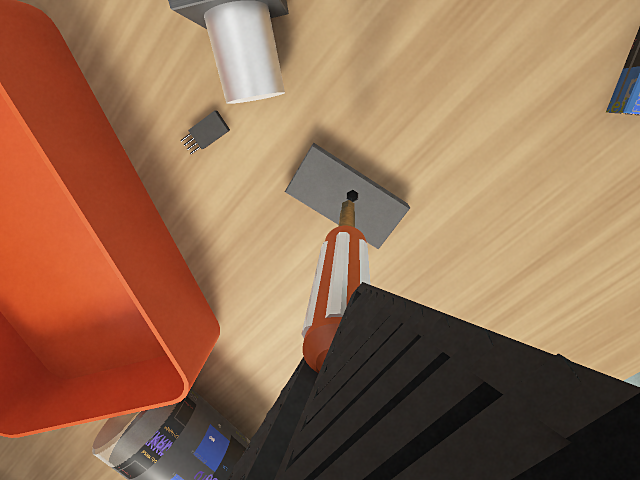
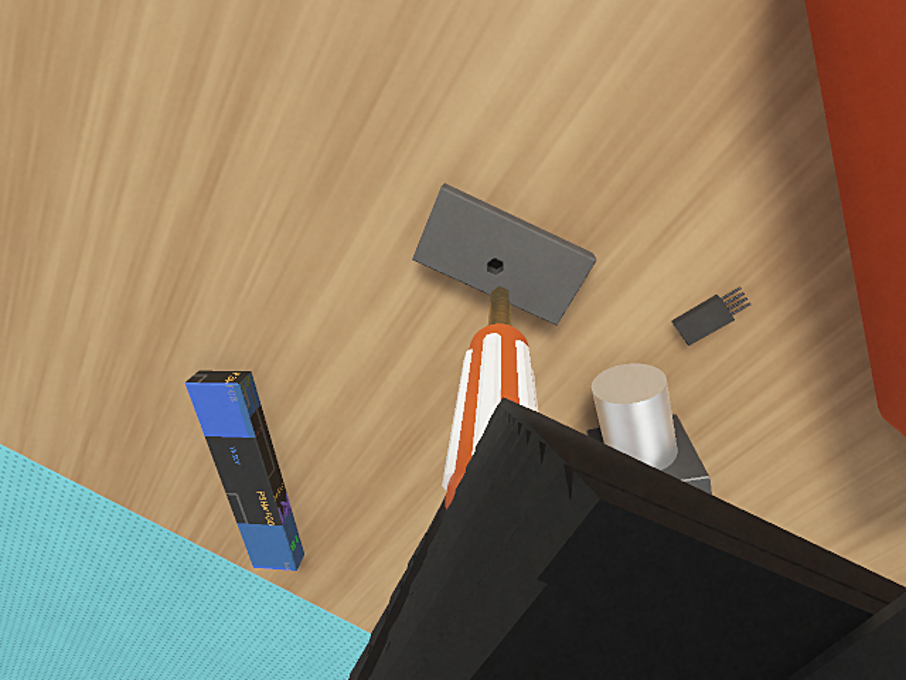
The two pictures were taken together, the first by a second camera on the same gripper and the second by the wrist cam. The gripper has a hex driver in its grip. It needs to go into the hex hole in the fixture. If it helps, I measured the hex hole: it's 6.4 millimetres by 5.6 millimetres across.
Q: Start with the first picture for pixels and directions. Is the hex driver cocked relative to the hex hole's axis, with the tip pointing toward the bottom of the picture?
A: No
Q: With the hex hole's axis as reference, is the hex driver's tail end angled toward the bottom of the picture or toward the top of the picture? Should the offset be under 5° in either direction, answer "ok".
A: ok
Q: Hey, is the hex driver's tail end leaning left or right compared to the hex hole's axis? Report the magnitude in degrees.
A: Left, 1.4°
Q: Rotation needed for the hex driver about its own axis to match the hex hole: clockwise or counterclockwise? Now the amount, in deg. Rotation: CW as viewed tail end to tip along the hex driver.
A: 0.0°
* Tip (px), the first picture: [348, 206]
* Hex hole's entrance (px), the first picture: [352, 195]
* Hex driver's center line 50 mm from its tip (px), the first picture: [344, 258]
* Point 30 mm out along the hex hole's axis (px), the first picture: [353, 213]
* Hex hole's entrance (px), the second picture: [495, 267]
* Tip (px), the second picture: [500, 295]
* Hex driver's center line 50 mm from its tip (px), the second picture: [498, 370]
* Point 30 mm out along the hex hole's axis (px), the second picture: [491, 298]
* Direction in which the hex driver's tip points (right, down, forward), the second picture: [0.10, -0.41, 0.91]
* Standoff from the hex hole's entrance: 24 mm
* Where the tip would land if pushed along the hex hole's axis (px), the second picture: [502, 270]
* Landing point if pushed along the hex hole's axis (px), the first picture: [347, 192]
